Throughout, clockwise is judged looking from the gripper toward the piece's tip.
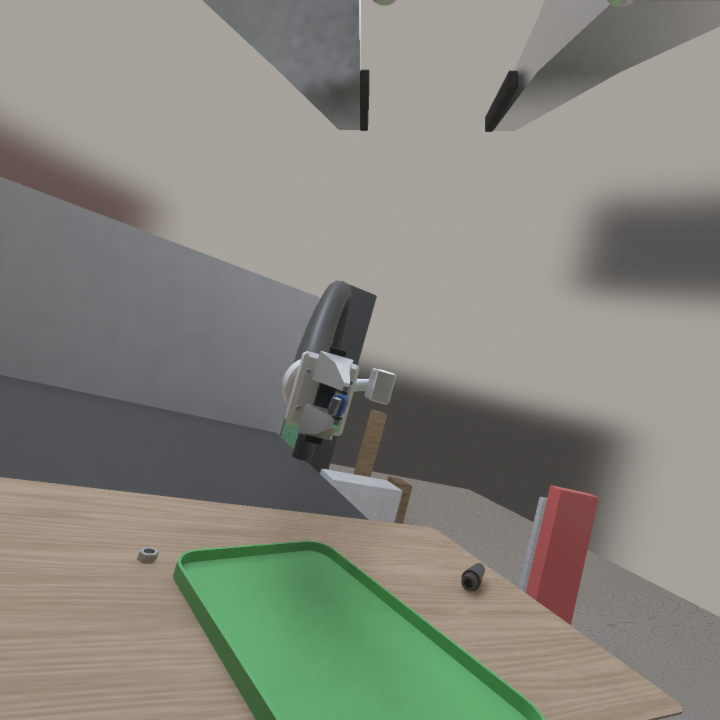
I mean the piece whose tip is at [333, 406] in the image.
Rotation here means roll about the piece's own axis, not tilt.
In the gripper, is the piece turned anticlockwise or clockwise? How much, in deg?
anticlockwise, 7 deg
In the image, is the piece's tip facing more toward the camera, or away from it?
toward
